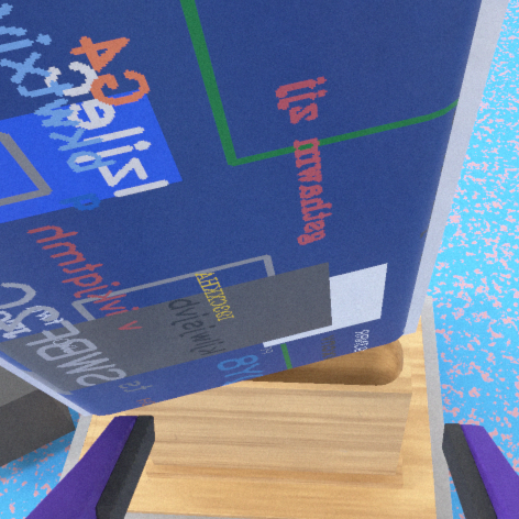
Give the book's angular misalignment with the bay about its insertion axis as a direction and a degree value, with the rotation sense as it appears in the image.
anticlockwise 17 deg

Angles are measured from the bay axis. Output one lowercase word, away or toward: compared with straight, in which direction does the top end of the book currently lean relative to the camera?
toward

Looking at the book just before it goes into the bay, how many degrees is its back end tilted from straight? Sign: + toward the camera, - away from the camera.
+12°

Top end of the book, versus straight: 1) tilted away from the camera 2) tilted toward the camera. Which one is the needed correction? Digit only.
1

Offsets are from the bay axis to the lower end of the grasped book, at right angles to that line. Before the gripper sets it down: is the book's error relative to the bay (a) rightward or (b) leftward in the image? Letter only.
b

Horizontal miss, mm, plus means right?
-3 mm

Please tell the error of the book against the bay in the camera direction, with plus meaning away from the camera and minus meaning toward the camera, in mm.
-11 mm

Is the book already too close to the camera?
Yes

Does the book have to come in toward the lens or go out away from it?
out

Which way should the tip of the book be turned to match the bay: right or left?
Left

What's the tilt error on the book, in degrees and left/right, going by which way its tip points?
4° right
